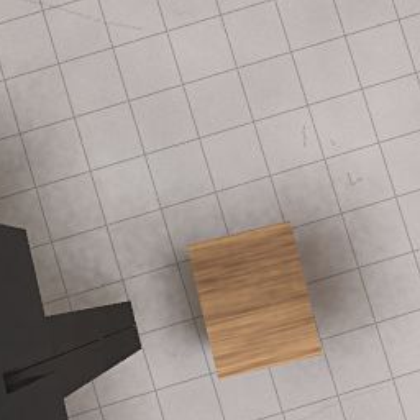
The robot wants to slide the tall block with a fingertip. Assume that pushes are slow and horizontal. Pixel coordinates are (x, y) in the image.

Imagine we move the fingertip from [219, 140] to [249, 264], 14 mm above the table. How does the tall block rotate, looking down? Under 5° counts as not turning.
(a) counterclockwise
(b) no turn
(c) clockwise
b

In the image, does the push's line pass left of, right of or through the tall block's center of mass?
Through it

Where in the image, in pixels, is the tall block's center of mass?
[254, 295]
